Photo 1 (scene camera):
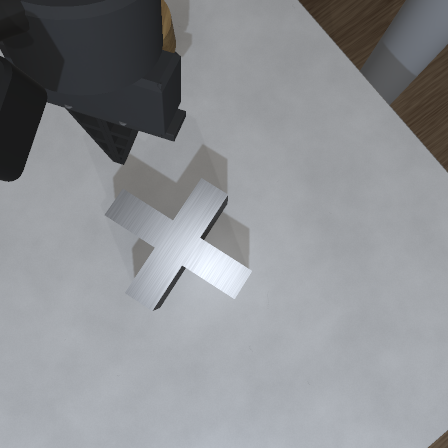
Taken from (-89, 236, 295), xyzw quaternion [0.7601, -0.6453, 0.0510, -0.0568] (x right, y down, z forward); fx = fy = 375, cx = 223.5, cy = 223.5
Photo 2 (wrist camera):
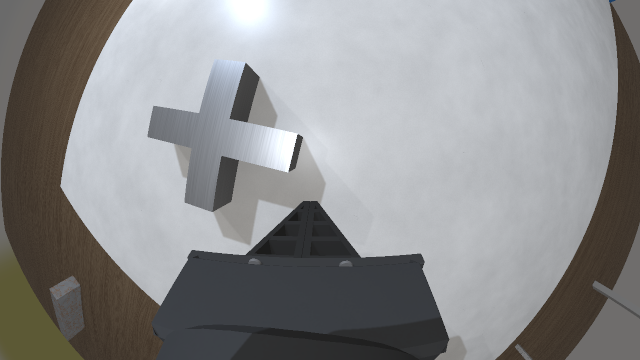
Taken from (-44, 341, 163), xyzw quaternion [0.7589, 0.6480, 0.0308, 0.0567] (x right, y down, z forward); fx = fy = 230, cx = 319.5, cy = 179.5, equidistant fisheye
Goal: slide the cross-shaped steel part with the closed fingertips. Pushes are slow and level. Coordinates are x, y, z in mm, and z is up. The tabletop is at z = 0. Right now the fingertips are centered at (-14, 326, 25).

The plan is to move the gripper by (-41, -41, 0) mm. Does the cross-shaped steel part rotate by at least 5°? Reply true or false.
true

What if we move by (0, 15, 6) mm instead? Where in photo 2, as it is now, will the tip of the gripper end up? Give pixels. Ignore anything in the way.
(334, 202)
